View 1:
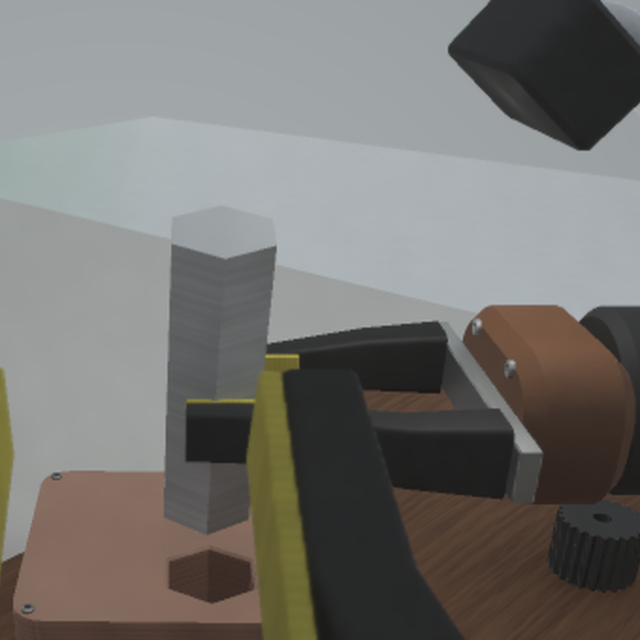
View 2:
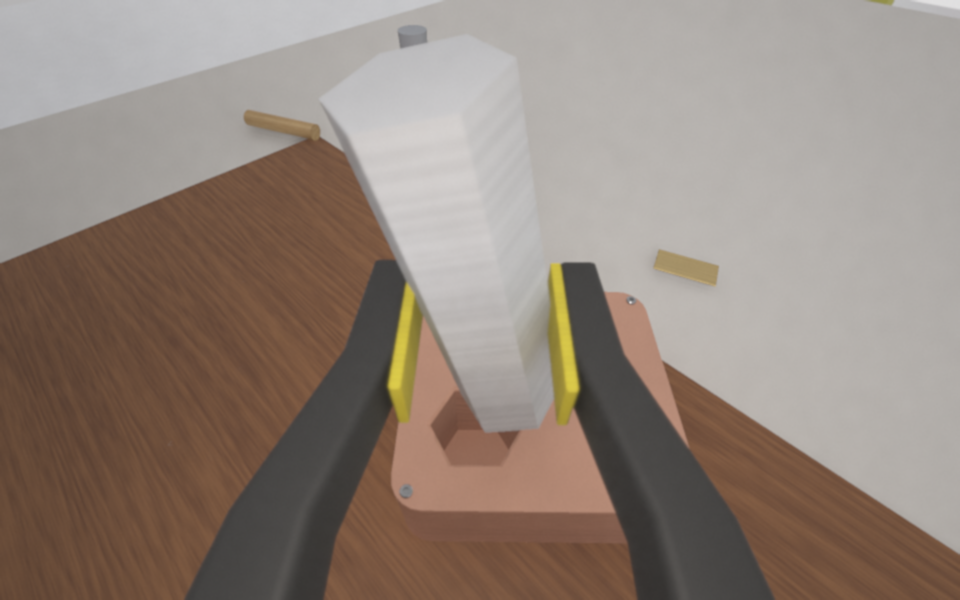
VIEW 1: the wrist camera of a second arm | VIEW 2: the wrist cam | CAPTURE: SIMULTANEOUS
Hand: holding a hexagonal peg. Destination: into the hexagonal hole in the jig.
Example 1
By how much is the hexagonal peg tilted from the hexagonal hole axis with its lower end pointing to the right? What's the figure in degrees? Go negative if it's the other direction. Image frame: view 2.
12

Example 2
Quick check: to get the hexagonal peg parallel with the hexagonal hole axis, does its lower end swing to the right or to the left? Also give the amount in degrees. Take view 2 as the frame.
12° left

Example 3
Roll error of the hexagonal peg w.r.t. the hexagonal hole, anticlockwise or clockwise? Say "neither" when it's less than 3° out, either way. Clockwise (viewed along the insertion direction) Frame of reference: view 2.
neither

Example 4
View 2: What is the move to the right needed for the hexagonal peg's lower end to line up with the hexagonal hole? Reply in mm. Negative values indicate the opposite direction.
-11

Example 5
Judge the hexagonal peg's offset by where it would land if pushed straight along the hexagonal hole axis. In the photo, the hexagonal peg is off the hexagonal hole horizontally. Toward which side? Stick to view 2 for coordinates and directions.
The right side

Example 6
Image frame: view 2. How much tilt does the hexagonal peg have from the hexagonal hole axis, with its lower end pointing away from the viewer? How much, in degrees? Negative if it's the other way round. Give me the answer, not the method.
2

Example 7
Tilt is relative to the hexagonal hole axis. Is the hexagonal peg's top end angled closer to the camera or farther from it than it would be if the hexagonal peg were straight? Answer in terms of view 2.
It's angled closer to the camera.

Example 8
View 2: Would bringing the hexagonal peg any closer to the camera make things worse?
No

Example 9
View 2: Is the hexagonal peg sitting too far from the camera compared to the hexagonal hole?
Yes
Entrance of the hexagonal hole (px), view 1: [210, 573]
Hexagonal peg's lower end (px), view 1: [205, 502]
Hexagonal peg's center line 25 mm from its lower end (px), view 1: [209, 443]
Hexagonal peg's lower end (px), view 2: [510, 389]
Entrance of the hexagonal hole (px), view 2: [476, 424]
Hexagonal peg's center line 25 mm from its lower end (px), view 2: [496, 344]
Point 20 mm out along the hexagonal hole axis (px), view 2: [475, 394]
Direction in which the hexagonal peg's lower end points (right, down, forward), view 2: [0.20, 0.64, 0.74]
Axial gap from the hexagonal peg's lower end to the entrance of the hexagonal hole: 21 mm
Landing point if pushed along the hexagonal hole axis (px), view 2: [507, 420]
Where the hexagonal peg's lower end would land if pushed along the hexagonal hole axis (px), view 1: [204, 555]
